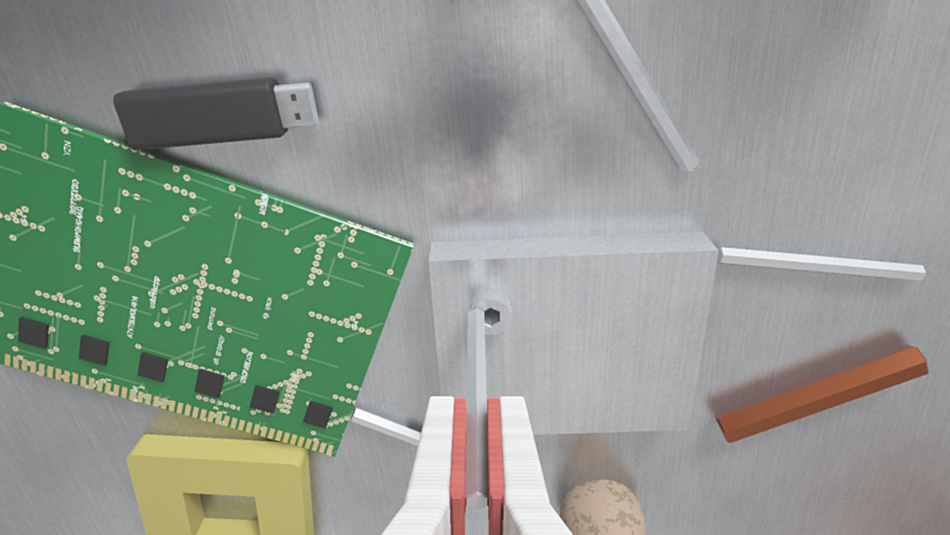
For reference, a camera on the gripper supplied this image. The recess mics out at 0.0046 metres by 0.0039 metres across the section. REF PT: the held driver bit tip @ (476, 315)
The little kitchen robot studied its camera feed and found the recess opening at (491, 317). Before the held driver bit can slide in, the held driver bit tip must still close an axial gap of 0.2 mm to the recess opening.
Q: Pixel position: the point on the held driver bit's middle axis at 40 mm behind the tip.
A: (476, 461)
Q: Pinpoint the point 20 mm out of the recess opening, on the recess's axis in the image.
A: (493, 375)
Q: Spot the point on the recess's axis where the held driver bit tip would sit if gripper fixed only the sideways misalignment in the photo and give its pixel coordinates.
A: (491, 318)
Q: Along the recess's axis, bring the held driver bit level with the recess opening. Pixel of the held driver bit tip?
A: (476, 314)
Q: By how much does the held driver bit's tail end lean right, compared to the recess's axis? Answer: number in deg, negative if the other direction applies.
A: 0
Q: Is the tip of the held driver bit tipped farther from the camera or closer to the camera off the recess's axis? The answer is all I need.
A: Closer
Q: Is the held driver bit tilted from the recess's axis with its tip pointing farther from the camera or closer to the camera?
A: Closer
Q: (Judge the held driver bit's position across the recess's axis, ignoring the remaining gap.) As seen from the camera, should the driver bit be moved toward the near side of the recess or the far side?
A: far
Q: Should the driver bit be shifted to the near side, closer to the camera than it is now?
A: No
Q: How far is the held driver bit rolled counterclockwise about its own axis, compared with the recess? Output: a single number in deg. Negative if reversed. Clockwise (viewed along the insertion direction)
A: -2
